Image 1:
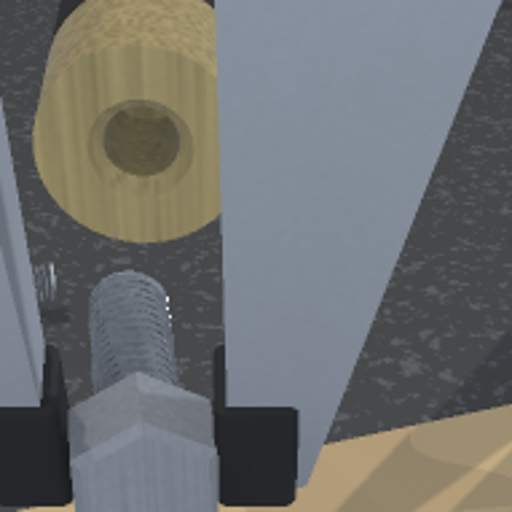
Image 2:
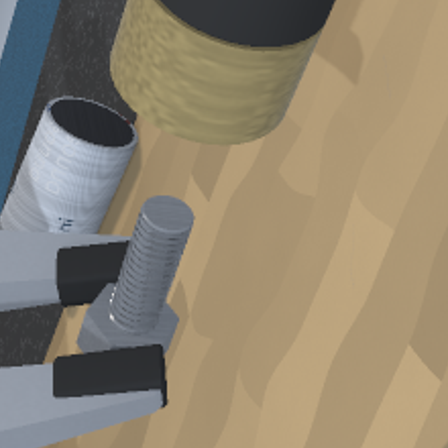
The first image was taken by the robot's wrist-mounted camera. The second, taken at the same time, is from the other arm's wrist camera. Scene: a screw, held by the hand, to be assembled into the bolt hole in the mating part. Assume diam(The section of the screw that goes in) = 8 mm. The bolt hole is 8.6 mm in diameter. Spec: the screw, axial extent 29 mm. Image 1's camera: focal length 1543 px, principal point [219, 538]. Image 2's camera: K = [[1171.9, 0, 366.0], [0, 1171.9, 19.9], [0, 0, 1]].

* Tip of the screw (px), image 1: [128, 303]
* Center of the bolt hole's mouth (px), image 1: [140, 148]
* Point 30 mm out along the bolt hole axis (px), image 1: [124, 303]
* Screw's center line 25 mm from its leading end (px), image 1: [143, 464]
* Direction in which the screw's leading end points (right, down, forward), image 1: [-0.10, -0.67, 0.73]
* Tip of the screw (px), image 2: [168, 212]
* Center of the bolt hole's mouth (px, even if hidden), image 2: [201, 78]
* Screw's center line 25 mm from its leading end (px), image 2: [127, 332]
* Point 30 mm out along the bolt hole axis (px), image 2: [145, 227]
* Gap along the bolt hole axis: 26 mm
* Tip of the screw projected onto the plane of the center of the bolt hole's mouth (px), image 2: [219, 80]
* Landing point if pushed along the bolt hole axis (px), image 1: [142, 169]
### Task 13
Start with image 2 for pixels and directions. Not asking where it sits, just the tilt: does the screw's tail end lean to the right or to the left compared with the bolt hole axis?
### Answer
Right
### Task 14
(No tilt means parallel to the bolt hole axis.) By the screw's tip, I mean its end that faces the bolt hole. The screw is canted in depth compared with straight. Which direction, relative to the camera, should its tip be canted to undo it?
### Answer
Toward the camera
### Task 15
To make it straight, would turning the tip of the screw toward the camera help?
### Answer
Yes
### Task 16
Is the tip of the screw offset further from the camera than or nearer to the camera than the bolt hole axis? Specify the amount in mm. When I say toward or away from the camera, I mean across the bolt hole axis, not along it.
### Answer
Further, 1 mm
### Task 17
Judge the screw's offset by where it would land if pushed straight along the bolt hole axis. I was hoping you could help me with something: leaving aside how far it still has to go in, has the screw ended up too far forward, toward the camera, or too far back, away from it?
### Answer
back
